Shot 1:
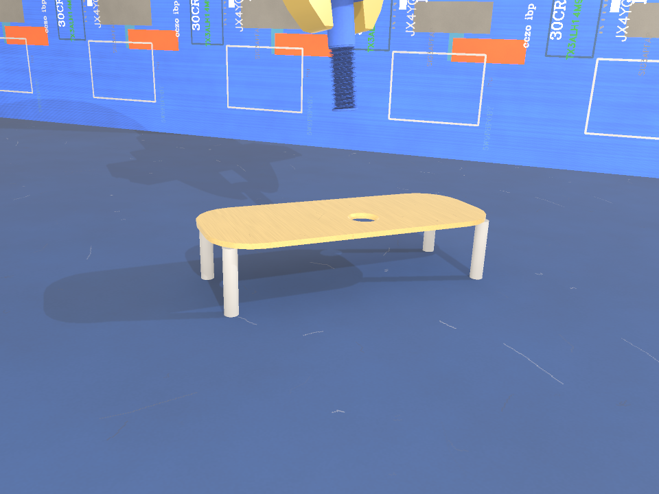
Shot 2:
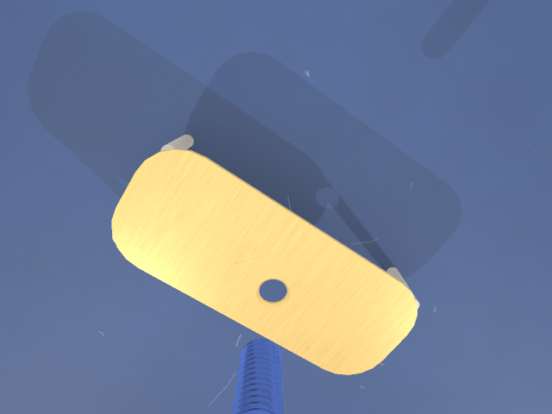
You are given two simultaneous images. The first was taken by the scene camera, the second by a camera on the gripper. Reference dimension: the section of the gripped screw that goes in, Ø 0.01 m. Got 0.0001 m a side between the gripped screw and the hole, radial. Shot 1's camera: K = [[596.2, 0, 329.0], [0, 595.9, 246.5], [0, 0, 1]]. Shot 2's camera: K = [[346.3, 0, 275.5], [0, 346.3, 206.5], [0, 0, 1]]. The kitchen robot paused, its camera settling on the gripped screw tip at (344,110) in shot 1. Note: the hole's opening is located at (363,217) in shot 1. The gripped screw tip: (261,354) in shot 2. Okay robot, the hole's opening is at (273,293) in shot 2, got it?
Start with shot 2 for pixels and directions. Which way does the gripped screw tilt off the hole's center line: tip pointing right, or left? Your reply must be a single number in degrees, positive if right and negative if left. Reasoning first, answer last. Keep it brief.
Tip at (261,354)
10 mm back along its center line: (259,384)
If it were straight, that would be at (259,388)
The difference has a component of 0.2 px right
At about 4.62 px/mm, that's 0.2 / 4.62 = 0.0 mm
Its tail end leans asin(0.0 / 10) = 0° that way
Final answer: 0

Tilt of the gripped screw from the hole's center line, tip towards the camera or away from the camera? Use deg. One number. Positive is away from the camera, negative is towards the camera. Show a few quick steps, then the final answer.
Tip at (261,354)
10 mm back along its center line: (259,384)
If it were straight, that would be at (259,388)
The difference has a component of 3.9 px towards the camera
At about 3.57 px/mm, that's 3.9 / 3.57 = 1.1 mm
Its tail end leans asin(1.1 / 10) = 6° that way, so its tip points away from the camera
Final answer: 6

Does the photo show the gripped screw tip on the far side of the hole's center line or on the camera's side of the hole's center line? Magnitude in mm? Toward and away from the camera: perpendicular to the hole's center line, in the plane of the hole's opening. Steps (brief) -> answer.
Shot 2: tip at (261,354), hole at (273,293)
Shot 1: tip at (344,110), hole at (363,217)
Let g be the gap along the axis, d the offset away from shot 2's camera, and s the offset to the right in shot 2
s ≈ -2.9 mm
In shot 2 it looks 14.6 mm out along the axis: 0.55 g + 0.84 d + 0.02 s = 14.6
In shot 1 it looks 38.5 mm out along the axis: 0.96 g - 0.14 d + 0.23 s = 38.5
Solving: g = 39.6 mm, d = -8.5 mm
Final answer: camera's side, 8.5 mm

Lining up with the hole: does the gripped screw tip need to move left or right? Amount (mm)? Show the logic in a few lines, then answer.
Tip at (261,354), hole at (273,293)
Gap along the axis ≈ 39.5 mm
Pushed straight in, it lands at (265,272)
Its miss has a component of 8.2 px left
Scale that way ≈ 2.81 px/mm
Offset = 8.2 / 2.81 = 2.9 mm
Final answer: right, 2.9 mm
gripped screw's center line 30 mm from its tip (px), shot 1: (340,23)
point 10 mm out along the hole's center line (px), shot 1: (364,191)
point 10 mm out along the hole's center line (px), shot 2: (272,310)
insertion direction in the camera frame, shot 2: [0.00, -0.33, 0.94]
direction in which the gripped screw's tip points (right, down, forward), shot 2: [-0.01, -0.23, 0.97]
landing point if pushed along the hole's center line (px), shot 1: (340,214)
